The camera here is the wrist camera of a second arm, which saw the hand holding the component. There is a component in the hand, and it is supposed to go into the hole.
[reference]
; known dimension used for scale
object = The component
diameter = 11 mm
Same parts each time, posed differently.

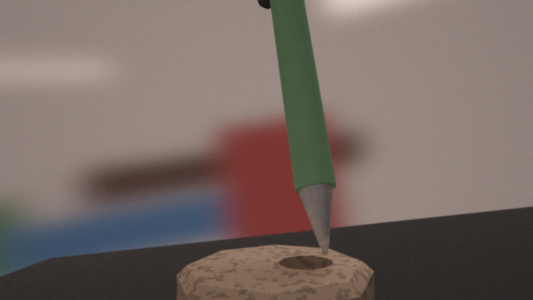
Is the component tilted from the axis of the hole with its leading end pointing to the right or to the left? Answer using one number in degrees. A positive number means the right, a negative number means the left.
6
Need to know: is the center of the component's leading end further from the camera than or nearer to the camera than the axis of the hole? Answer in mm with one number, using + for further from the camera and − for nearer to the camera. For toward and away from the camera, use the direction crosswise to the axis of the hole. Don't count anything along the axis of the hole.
-1.2
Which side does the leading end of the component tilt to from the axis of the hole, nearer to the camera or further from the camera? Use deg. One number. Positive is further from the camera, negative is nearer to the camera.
-17
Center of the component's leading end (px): [325, 255]

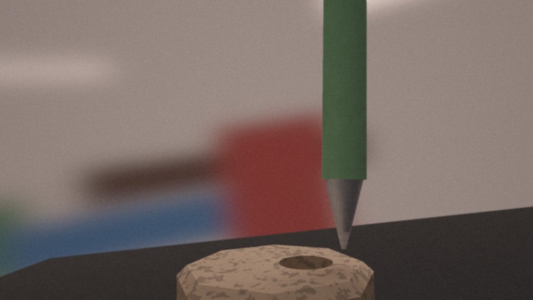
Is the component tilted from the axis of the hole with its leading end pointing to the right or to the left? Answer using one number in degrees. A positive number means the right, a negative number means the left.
-3
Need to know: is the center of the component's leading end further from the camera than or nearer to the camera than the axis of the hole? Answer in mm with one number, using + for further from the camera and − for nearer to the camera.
-1.7
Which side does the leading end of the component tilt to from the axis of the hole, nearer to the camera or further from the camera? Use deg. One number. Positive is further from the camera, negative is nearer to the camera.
-2
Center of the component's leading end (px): [343, 248]
